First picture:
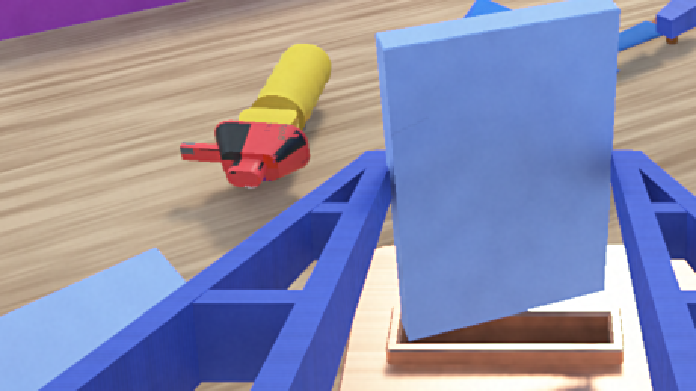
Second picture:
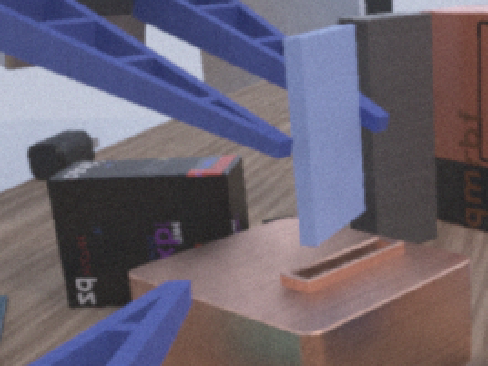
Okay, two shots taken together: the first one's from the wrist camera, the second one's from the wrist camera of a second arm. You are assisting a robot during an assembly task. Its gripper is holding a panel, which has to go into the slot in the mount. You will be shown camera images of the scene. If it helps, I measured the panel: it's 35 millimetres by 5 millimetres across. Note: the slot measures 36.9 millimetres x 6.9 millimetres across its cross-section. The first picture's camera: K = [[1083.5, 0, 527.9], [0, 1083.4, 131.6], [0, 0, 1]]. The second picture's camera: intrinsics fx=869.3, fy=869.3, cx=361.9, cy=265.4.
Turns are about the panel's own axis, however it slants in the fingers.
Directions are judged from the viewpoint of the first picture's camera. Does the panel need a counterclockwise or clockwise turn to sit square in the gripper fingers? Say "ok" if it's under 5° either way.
clockwise
